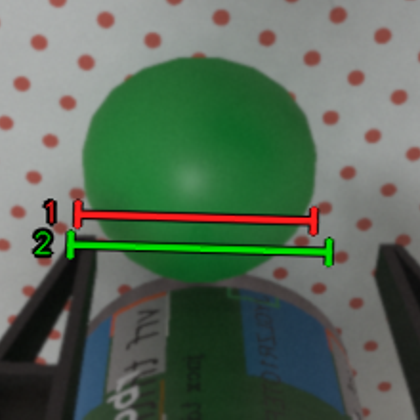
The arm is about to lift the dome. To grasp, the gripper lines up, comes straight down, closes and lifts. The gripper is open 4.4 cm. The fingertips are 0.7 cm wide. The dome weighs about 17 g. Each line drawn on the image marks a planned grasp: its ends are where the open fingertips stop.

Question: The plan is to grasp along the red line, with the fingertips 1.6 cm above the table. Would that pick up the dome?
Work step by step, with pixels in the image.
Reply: Open fingertips: (77, 214) and (313, 221)
Way in: clear.
The fingers overlap it by 0.8 cm from their tips.
They meet a corner or a slope.
That's too steep for friction to hold.
Answer: No.
